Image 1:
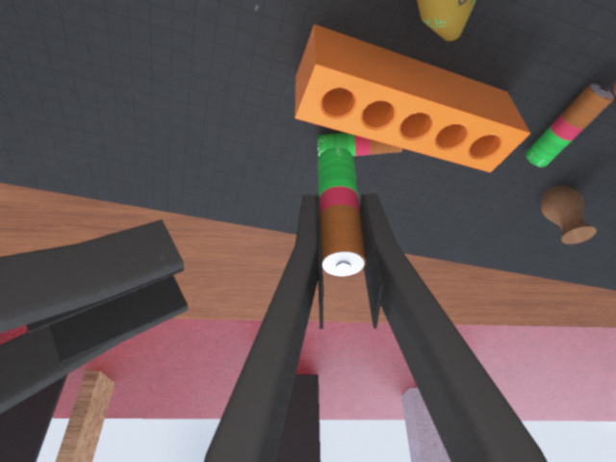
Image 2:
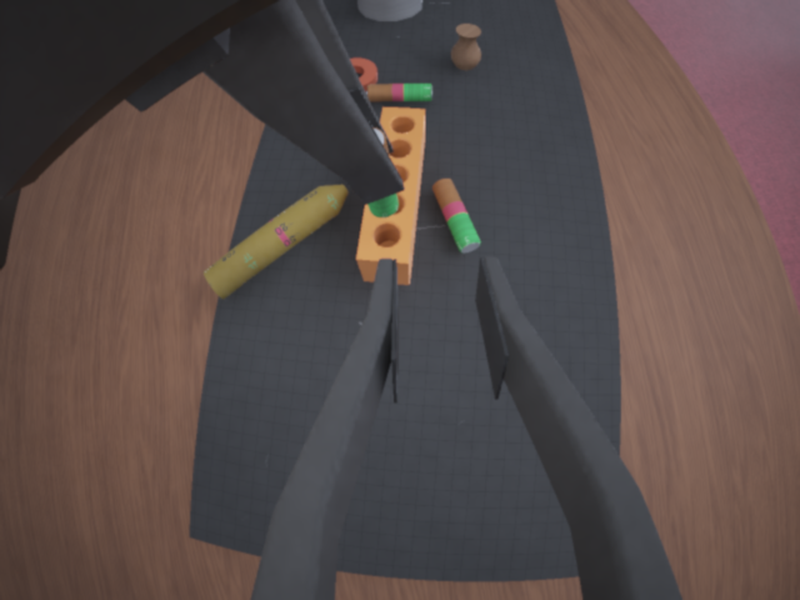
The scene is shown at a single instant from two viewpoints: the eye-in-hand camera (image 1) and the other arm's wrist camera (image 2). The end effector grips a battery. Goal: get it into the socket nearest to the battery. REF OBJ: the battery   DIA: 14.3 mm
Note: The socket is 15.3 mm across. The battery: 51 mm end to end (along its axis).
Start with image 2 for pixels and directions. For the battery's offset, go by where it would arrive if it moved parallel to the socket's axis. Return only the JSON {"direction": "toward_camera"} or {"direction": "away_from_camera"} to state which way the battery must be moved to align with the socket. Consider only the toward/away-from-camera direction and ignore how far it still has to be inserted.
{"direction": "away_from_camera"}

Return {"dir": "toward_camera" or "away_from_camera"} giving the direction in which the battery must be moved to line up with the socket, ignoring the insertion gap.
{"dir": "away_from_camera"}

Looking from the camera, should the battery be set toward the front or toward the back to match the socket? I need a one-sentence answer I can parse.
It should be set toward the back.
